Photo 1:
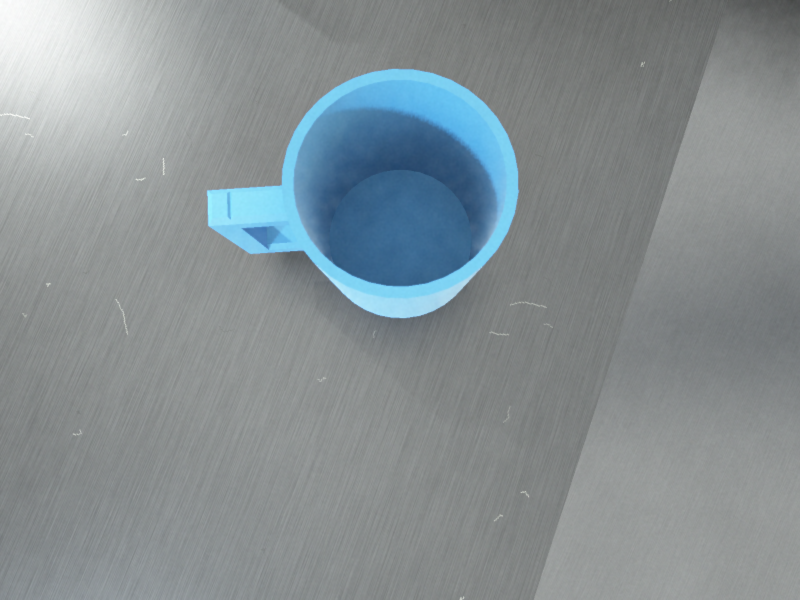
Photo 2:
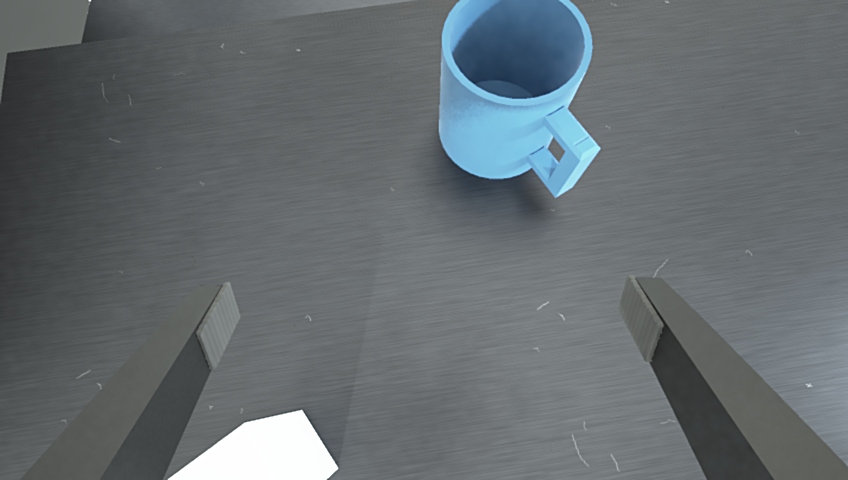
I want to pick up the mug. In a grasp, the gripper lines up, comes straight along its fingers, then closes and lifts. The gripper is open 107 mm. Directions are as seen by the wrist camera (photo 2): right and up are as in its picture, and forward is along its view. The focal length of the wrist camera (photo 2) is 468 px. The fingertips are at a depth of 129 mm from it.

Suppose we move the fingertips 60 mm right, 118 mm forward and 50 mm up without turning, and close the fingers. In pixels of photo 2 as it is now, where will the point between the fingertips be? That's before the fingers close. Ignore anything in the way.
[539, 174]

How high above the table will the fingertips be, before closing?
38 mm

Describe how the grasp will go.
It's held firmly, and lifts cleanly.

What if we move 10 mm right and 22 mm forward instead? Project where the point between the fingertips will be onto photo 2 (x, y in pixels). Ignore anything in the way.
[458, 287]

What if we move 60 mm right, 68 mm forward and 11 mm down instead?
[569, 302]
